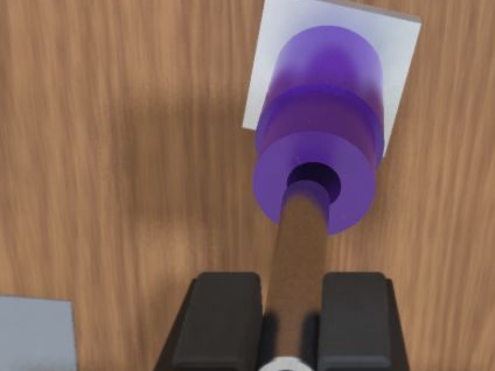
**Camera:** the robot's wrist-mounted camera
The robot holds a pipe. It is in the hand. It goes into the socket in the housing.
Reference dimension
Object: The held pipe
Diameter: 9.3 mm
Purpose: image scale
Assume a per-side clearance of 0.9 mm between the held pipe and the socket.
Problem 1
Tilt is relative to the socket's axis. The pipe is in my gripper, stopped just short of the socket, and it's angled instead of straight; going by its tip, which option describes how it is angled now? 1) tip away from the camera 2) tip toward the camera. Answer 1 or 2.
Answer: 1
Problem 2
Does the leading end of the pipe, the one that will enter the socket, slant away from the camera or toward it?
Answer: away
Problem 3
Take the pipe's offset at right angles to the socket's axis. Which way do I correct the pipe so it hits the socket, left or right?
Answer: right
